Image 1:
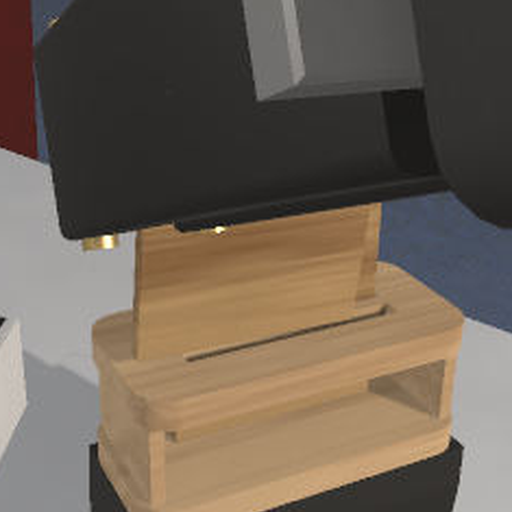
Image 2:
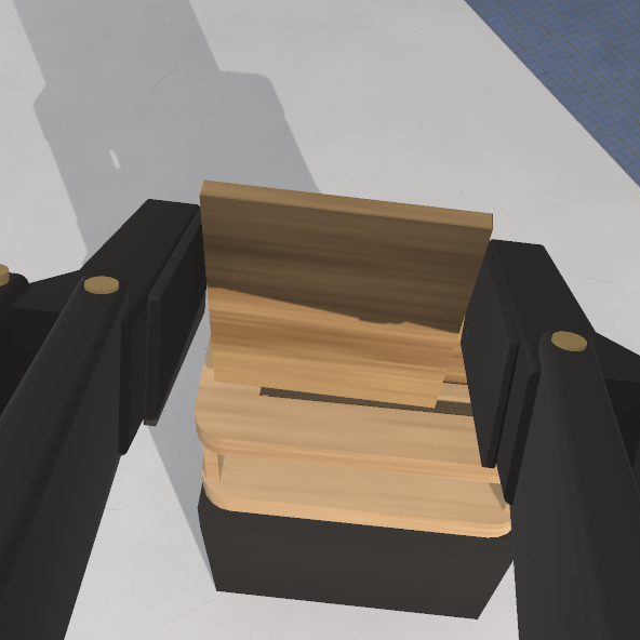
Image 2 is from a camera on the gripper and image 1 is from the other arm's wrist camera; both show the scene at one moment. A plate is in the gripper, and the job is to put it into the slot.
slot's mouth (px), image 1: x=293, y=330
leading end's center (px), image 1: x=246, y=335
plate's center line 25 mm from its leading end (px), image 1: x=258, y=227
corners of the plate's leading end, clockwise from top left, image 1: x=131, y=353, x=344, y=311, x=352, y=319, x=137, y=363
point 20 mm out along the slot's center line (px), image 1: x=297, y=242
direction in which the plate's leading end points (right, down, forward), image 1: [-0.10, 0.88, 0.47]
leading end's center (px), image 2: x=324, y=388
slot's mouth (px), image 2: x=373, y=397
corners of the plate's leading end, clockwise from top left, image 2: x=217, y=368, x=434, y=394, x=434, y=408, x=214, y=381
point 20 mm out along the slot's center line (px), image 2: x=380, y=342
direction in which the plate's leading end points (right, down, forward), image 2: [-0.05, 0.63, 0.78]
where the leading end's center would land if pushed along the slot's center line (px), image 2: x=324, y=390
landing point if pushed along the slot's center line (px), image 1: x=246, y=340

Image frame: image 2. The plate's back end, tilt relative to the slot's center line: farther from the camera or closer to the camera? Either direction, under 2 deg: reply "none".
closer

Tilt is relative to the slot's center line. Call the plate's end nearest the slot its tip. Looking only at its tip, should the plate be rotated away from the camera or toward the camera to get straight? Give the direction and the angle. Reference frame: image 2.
Toward the camera, 5°

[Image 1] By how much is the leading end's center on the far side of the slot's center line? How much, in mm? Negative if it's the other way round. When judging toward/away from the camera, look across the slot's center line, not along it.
-4.6

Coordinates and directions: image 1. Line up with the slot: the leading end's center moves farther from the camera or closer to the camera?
farther
